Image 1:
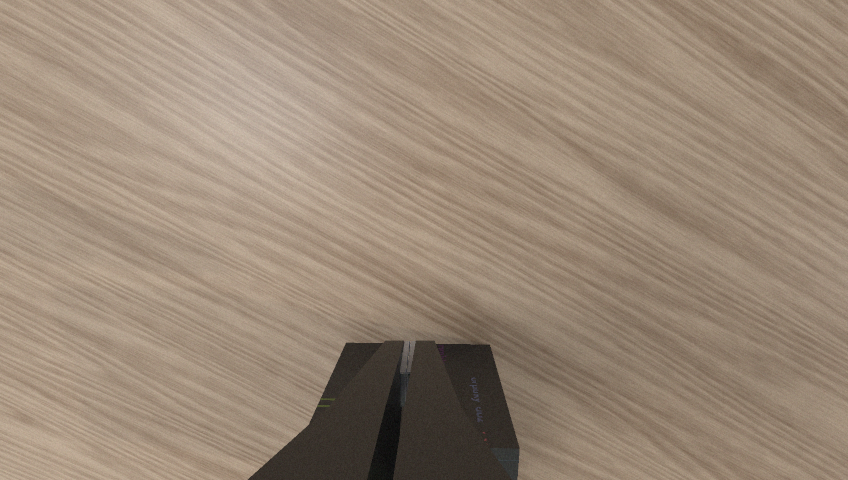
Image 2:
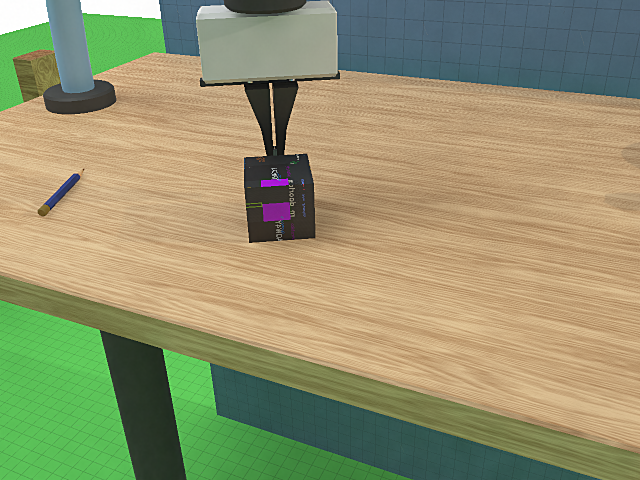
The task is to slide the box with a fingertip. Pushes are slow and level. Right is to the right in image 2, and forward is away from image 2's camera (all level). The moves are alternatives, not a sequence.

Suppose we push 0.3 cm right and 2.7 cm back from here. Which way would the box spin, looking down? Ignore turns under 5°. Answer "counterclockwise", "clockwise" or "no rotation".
no rotation

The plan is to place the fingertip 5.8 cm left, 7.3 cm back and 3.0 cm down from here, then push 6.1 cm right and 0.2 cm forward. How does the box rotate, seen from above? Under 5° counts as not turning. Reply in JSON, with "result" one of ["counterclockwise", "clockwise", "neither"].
{"result": "counterclockwise"}

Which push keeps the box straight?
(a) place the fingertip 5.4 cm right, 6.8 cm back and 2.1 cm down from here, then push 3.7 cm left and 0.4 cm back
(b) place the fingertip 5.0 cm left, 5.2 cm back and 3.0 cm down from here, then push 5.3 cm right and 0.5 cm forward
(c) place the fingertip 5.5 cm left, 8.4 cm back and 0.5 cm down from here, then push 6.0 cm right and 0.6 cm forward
(b)

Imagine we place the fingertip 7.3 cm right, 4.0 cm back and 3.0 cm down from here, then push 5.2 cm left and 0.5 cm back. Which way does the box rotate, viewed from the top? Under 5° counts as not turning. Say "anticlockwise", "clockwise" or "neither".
neither

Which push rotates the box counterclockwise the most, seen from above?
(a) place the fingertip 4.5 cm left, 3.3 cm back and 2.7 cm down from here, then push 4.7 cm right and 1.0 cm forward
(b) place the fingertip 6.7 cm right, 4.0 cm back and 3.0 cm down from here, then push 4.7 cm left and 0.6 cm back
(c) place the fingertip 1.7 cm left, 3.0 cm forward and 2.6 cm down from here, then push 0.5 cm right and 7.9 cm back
(c)

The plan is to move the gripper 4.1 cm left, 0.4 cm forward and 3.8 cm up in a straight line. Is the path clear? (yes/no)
yes

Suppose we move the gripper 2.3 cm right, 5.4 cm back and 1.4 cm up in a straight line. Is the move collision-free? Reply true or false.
false
